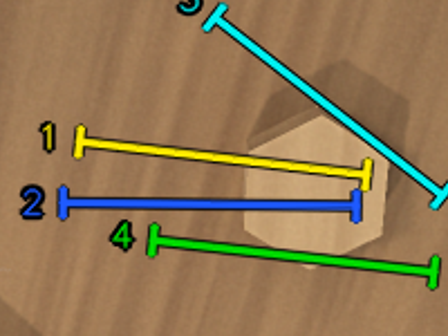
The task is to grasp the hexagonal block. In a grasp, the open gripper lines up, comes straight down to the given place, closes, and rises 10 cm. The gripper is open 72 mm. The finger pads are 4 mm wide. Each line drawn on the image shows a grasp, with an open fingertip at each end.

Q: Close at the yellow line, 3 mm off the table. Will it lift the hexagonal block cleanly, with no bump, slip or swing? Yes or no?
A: No
